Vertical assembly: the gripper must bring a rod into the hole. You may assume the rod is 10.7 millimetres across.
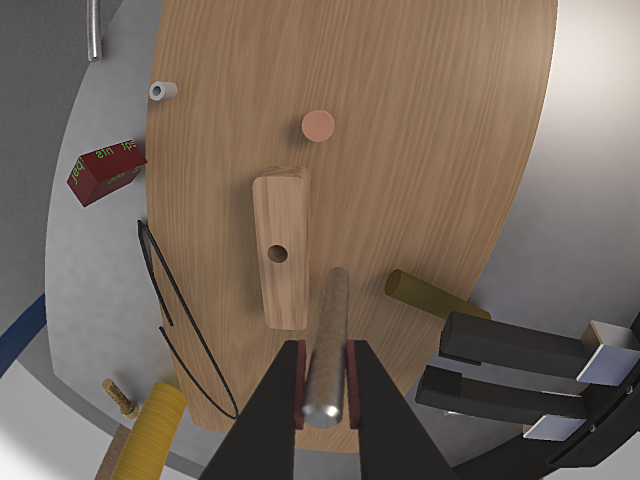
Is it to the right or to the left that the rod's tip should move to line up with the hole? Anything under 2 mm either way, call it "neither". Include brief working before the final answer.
Tip at (338, 275), hole at (277, 254)
Gap along the axis ≈ 29.3 mm
Pushed straight in, it lands at (337, 246)
Its miss has a component of 58.2 px to the right
Scale that way ≈ 1.78 px/mm
Offset = 58.2 / 1.78 = 32.7 mm
=> Left
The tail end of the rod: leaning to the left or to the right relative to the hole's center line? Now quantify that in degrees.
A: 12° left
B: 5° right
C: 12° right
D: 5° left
D
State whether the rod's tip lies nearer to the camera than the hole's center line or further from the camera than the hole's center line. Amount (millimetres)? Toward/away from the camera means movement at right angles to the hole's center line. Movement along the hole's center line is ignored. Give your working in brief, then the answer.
Tip at (338, 275), hole at (277, 254)
Gap along the axis ≈ 29.3 mm
Pushed straight in, it lands at (337, 246)
Its miss has a component of 18.6 px nearer to the camera
Scale that way ≈ 1.55 px/mm
Offset = 18.6 / 1.55 = 12.0 mm
=> 12.0 mm nearer
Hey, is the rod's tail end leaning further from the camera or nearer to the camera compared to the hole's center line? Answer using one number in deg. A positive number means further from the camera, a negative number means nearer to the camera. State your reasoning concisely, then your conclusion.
Tip at (338, 275)
50 mm back along its center line: (329, 349)
If it were straight, that would be at (339, 361)
The difference has a component of 9.5 px nearer to the camera
At about 2.03 px/mm, that's 9.5 / 2.03 = 4.7 mm
Its tail end leans asin(4.7 / 50) = 5° that way, so its tip points further from the camera
=> -5
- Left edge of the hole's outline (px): (267, 252)
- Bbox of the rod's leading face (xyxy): [330, 268, 346, 283]
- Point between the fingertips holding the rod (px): (325, 347)
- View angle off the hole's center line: 32°
